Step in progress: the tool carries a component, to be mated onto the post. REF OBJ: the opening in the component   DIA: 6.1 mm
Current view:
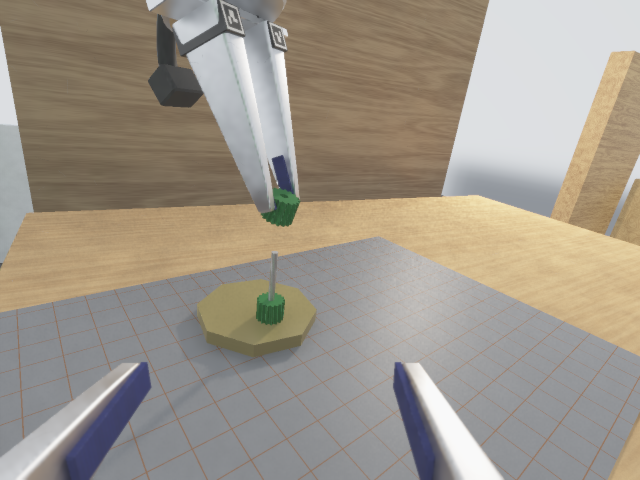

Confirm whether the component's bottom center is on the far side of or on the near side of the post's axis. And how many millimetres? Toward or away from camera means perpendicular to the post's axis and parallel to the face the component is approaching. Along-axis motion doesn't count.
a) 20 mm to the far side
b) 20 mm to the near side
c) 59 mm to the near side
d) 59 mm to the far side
b

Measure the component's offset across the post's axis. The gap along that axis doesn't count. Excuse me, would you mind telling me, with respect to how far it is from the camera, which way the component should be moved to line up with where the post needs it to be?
Farther from the camera

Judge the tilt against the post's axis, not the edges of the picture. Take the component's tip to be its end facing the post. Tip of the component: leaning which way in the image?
Left

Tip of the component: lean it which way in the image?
Right

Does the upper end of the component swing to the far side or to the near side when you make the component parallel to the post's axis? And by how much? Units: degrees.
9.1° to the far side

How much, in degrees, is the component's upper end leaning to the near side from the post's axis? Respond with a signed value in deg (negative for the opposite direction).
9.1
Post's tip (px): (274, 252)
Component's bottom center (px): (276, 217)
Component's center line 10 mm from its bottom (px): (280, 206)
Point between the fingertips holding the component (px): (280, 207)
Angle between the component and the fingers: 40.0°
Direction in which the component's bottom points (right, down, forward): [-0.36, 0.81, 0.45]
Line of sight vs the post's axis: 66.3°
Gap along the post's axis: 36 mm
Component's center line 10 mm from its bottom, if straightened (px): (277, 204)
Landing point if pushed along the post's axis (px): (272, 262)
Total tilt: 16.5°
